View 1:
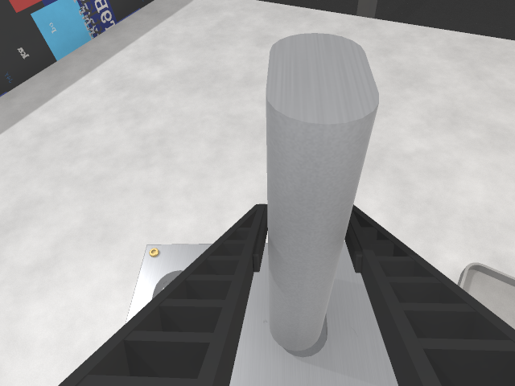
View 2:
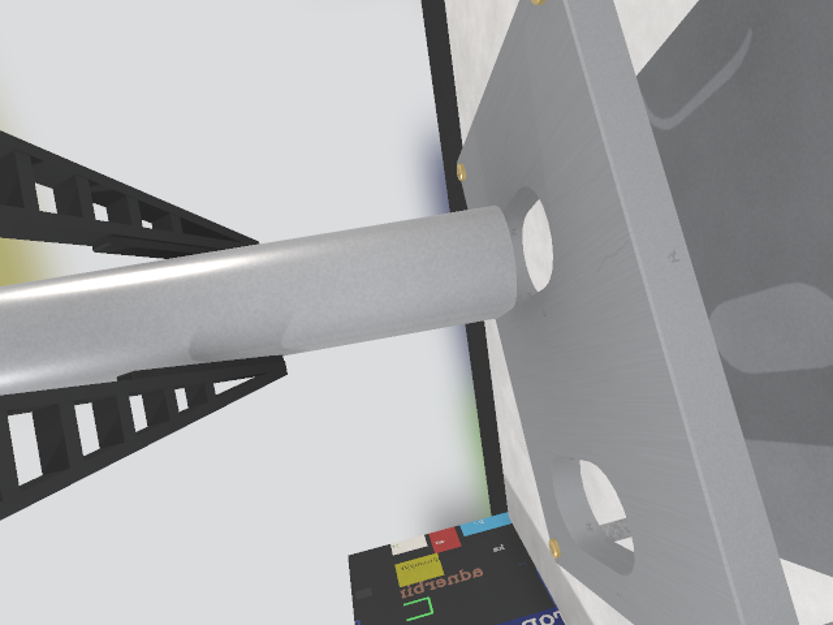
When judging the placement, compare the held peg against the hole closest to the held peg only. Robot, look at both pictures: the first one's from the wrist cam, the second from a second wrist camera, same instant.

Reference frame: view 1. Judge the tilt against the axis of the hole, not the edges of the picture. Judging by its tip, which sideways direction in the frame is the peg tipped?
Left
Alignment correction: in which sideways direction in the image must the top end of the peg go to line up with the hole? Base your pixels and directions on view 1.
Left
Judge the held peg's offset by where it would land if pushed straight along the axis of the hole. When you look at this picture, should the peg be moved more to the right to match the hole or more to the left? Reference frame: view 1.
right
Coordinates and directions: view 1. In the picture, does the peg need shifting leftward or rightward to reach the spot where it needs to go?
It needs shifting rightward.
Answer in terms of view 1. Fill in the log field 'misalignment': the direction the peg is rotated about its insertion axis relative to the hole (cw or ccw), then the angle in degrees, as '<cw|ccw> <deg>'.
cw 1.6
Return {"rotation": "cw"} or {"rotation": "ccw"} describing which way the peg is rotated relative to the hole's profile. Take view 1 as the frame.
{"rotation": "cw"}
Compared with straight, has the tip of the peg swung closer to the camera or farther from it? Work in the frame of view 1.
closer
